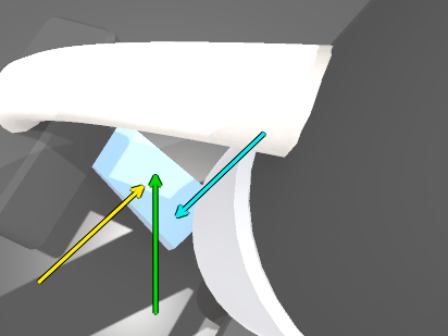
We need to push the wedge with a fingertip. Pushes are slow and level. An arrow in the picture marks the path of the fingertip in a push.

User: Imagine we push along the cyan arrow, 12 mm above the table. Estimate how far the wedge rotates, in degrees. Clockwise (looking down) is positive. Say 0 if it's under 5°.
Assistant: 41
